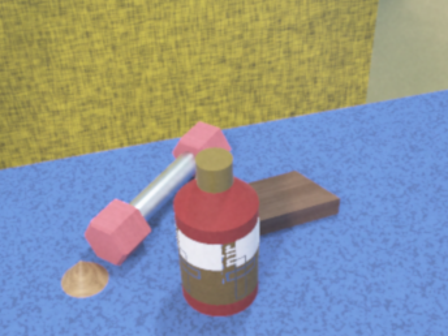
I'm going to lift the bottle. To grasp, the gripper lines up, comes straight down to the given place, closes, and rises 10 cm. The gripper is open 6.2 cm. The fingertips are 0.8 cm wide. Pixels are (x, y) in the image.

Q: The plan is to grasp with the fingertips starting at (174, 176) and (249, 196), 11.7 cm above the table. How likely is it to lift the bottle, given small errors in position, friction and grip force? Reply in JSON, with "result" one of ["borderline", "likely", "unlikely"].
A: {"result": "likely"}
